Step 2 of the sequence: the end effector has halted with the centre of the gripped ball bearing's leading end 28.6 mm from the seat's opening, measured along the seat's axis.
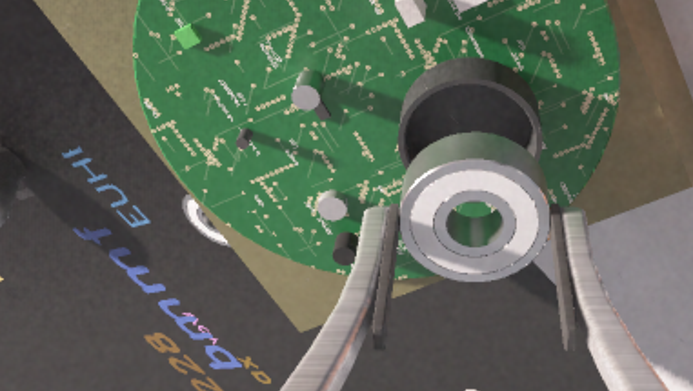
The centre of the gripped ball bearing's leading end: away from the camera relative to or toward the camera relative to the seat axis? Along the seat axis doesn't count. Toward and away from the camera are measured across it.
toward
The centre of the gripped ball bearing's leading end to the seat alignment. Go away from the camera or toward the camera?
away
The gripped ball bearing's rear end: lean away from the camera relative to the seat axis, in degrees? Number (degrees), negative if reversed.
0
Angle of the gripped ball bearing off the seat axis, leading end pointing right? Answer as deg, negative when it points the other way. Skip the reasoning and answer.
0
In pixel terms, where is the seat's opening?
(470, 143)
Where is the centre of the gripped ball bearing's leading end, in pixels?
(474, 194)
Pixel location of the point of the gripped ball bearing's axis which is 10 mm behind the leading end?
(474, 222)
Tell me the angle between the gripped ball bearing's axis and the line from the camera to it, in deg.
35°
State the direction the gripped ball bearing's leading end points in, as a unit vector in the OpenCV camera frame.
[0.00, -0.55, 0.84]
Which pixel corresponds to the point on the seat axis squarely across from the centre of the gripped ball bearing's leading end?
(469, 212)
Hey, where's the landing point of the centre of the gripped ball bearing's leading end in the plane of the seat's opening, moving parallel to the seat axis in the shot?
(474, 127)
